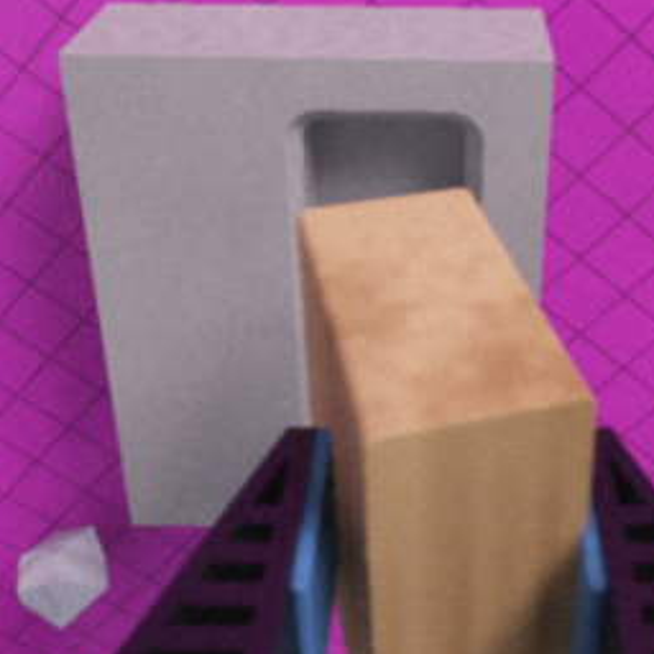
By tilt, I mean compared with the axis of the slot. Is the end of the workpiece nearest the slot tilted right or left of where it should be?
left
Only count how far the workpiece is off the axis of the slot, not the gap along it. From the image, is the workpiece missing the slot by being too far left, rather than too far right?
No
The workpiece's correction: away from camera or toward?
Away from the camera.
